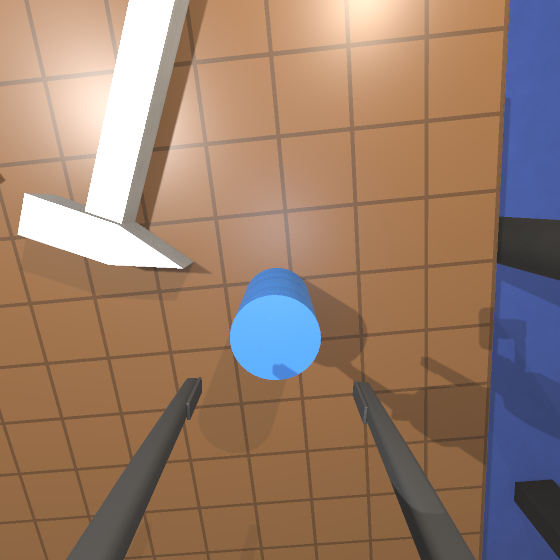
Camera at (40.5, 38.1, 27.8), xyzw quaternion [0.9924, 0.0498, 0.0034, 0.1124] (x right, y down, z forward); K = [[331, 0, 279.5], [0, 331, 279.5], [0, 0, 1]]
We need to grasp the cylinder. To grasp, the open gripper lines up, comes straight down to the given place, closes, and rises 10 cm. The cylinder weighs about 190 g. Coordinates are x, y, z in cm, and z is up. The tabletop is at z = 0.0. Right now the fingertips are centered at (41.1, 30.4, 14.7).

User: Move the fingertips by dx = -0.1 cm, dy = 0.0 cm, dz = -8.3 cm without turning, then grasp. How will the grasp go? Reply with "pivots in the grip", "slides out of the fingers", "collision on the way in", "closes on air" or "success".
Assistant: success

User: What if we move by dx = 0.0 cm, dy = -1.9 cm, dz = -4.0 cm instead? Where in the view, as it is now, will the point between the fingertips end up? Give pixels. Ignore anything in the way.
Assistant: (274, 379)

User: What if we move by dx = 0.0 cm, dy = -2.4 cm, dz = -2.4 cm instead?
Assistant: (273, 402)

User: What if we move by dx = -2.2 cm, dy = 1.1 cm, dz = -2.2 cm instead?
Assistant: (236, 337)

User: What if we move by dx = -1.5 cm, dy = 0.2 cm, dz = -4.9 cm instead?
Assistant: (252, 334)
